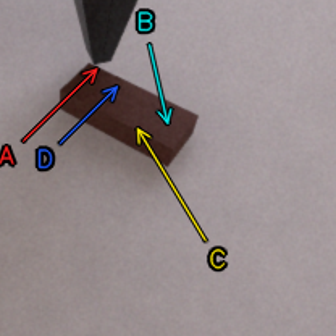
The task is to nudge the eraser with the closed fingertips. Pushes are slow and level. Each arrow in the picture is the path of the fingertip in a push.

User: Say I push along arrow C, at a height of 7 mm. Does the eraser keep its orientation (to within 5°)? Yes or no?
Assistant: No
